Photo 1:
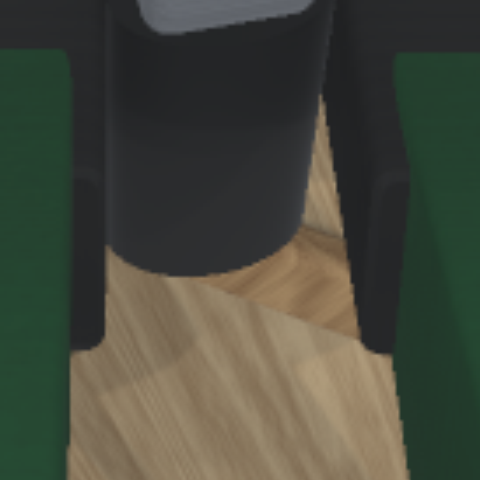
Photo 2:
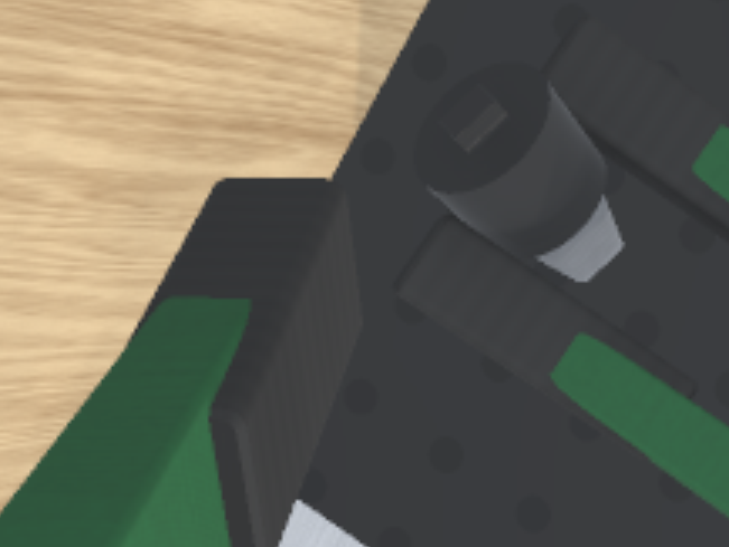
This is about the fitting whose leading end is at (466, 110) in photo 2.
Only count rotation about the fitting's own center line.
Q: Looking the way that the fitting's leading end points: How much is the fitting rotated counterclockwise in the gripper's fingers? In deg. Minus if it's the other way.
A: 13
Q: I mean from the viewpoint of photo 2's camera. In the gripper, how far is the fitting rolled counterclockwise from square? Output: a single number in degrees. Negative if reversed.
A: -13
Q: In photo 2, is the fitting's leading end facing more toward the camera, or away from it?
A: Toward
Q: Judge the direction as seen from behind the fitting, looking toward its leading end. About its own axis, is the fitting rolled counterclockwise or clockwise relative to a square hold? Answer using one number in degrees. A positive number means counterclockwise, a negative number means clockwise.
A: 13
